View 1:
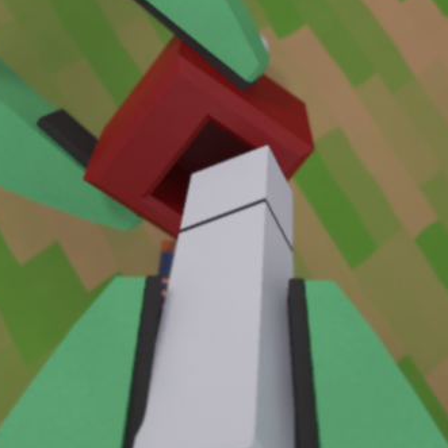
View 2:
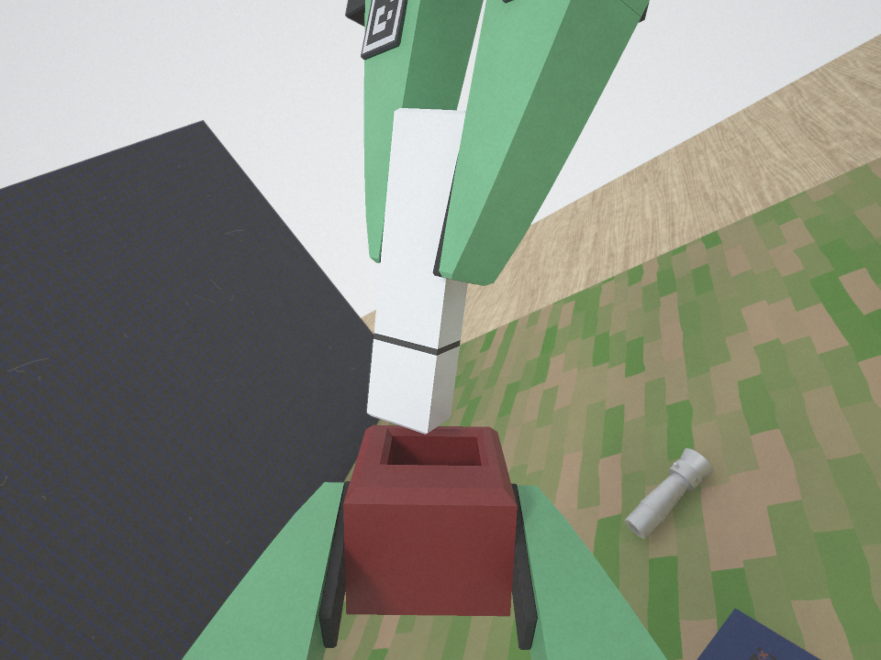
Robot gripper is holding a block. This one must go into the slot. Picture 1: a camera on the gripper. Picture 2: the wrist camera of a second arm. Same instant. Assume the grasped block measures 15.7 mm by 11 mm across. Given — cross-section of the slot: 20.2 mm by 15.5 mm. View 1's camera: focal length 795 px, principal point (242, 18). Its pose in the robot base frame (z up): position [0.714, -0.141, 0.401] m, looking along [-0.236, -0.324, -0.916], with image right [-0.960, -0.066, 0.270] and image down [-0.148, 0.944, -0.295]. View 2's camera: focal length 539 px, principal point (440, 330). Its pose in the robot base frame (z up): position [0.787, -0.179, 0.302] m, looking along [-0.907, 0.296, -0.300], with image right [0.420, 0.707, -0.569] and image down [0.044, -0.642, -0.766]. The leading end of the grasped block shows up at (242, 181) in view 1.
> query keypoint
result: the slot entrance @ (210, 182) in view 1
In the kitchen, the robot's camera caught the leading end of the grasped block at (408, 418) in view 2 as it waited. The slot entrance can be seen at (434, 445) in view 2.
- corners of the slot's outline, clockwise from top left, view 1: (209, 122), (272, 166), (212, 239), (148, 198)
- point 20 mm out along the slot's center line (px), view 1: (206, 236)
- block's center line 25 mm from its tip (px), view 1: (234, 264)
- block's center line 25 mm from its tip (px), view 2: (420, 312)
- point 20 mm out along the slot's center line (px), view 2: (436, 360)
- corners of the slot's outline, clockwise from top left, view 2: (392, 430), (476, 431), (482, 462), (386, 461)
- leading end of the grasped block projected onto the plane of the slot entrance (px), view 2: (408, 438)
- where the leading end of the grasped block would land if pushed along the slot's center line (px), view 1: (242, 169)
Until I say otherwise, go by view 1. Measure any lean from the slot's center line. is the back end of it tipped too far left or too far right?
left
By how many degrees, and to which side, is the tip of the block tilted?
3° to the right
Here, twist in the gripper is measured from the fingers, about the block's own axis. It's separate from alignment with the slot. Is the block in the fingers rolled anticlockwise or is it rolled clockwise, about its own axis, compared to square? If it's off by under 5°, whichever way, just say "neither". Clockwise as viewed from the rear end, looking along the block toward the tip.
anticlockwise
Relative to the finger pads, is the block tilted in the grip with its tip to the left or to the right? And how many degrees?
3° right
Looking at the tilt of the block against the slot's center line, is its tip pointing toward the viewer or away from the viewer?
toward
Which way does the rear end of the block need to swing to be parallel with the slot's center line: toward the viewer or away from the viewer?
toward
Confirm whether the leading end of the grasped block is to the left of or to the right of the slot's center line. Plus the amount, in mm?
6.1 mm right
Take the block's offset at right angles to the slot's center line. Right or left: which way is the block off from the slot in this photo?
It's off to the right.
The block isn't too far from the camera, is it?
No, it isn't.
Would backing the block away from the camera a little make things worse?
No
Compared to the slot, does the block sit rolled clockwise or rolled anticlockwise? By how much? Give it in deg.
28° clockwise
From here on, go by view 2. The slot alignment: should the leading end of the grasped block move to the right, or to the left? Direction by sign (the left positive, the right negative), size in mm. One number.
-5.9
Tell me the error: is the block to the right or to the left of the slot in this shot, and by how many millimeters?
To the left, 5.9 millimeters
